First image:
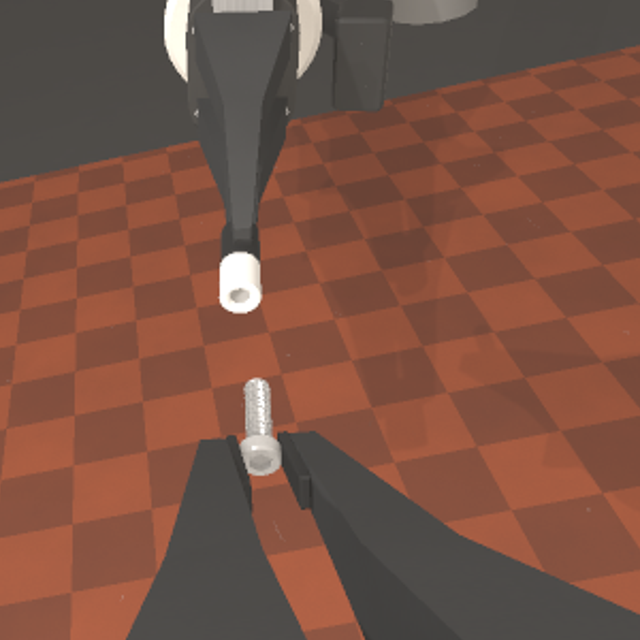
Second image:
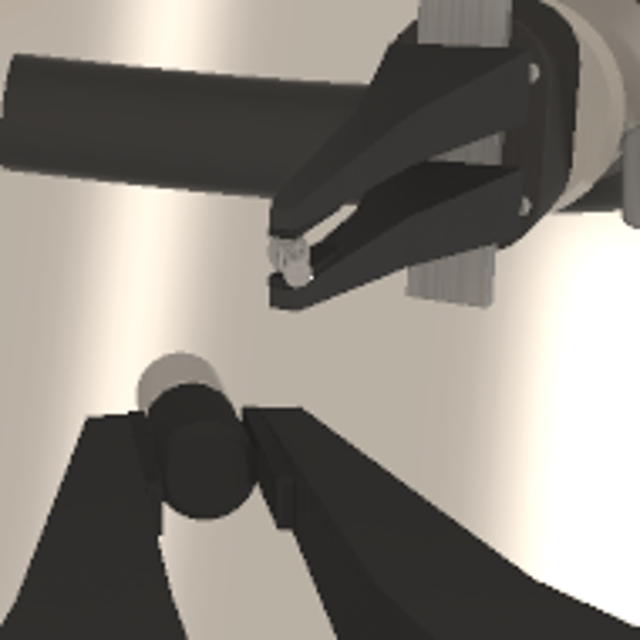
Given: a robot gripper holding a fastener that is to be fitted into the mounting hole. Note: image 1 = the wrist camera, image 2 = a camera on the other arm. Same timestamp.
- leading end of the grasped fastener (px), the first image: (256, 387)
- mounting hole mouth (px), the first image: (240, 298)
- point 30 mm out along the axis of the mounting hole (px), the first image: (239, 379)
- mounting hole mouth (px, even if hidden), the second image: (179, 393)
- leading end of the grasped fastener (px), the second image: (298, 273)
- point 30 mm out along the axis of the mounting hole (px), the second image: (159, 336)
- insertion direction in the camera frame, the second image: [0.02, 0.18, -0.98]
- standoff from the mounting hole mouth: 56.7 mm
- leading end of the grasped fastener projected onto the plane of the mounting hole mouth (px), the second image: (381, 360)
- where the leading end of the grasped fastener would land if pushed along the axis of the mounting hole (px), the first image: (254, 218)
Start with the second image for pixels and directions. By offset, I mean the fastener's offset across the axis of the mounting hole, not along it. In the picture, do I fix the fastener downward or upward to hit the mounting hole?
Fix it downward in the picture.
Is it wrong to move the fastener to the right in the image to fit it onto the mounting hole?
Yes
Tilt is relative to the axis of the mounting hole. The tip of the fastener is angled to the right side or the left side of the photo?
It is angled to the left side.
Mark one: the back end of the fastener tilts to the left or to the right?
right
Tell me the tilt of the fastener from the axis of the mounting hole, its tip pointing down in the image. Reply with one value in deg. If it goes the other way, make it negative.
1
